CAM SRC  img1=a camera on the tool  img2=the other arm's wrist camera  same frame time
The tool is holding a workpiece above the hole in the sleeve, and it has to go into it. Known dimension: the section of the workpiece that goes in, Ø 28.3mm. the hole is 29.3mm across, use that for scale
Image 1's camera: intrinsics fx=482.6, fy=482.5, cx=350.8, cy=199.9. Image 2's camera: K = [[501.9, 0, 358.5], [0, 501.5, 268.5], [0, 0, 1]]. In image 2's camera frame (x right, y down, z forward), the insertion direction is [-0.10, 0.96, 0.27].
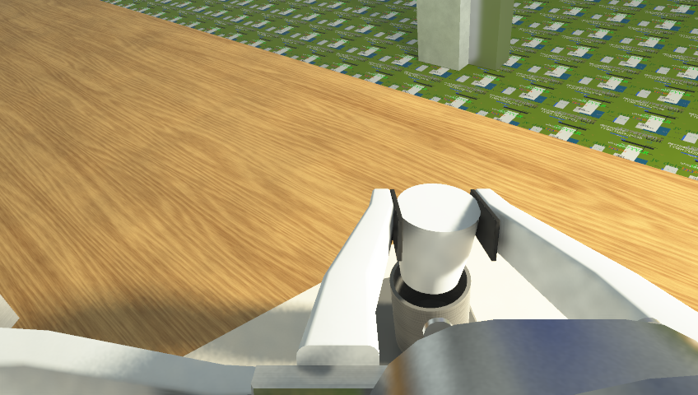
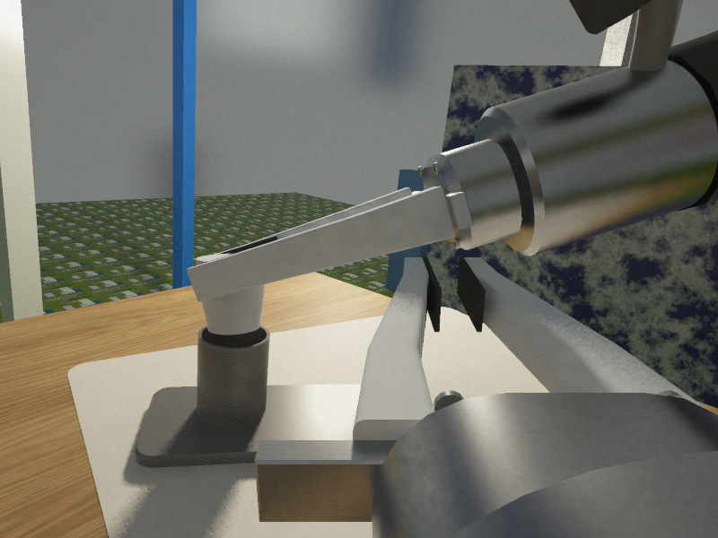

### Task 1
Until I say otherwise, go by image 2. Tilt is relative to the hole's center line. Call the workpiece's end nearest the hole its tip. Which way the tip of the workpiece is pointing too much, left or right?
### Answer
It points too much to the right.
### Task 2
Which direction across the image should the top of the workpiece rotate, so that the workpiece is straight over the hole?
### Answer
Right
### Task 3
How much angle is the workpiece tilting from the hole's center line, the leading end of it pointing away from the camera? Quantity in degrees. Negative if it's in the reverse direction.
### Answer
-8
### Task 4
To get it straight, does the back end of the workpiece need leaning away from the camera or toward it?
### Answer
Toward the camera
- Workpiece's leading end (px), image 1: [429, 272]
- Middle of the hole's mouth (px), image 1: [429, 278]
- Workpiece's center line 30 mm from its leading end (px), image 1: [437, 211]
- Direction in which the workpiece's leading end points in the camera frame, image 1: [0.00, 0.82, 0.57]
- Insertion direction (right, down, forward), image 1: [0.12, 0.76, 0.64]
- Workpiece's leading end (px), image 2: [234, 327]
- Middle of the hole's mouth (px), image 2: [234, 333]
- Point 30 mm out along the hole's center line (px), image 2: [236, 271]
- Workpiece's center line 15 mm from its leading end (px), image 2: [232, 295]
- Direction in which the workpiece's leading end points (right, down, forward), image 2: [0.01, 0.99, 0.15]
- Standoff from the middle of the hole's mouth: 3.0 mm
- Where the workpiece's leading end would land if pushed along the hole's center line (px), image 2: [234, 333]
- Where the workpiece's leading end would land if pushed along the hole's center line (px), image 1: [429, 277]
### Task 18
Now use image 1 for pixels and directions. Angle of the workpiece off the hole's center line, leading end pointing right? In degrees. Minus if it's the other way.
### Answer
-6
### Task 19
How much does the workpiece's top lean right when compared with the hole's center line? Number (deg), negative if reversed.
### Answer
+6
